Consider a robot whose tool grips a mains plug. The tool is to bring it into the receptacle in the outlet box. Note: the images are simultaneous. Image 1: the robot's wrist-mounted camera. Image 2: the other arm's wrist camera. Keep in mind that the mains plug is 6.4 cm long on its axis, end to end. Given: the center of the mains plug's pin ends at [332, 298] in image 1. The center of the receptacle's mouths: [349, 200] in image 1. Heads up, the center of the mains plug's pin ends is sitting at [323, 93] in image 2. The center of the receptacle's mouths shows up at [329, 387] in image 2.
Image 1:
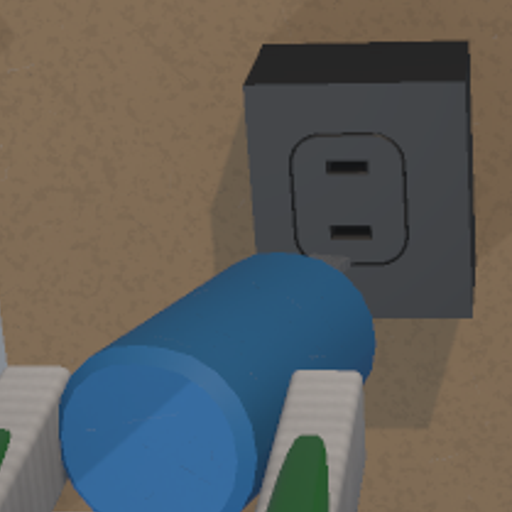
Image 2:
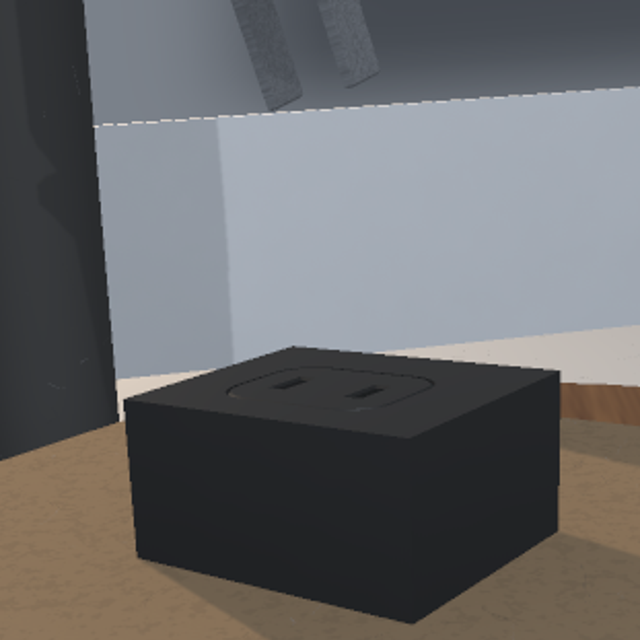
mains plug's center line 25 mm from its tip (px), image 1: [272, 347]
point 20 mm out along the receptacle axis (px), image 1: [337, 248]
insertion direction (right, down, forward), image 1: [0.09, -0.33, 0.94]
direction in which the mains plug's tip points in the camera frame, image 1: [0.32, -0.15, 0.93]
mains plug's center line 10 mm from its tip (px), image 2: [298, 15]
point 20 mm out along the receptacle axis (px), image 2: [323, 239]
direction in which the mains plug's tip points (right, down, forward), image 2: [0.34, 0.88, 0.34]
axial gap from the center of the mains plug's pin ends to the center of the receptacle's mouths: 38.6 mm
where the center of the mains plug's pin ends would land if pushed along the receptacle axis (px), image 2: [335, 385]
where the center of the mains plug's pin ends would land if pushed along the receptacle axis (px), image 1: [356, 200]
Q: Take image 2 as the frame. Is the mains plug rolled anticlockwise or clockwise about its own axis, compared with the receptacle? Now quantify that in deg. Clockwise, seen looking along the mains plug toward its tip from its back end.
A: 1 deg clockwise
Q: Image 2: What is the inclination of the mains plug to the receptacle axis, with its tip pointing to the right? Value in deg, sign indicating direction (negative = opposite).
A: 16
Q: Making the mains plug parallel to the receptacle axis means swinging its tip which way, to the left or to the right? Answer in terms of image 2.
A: left
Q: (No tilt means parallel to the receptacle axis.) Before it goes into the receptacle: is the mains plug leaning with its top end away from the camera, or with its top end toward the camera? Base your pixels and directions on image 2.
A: toward
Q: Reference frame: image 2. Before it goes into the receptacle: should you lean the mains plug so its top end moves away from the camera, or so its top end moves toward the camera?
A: away
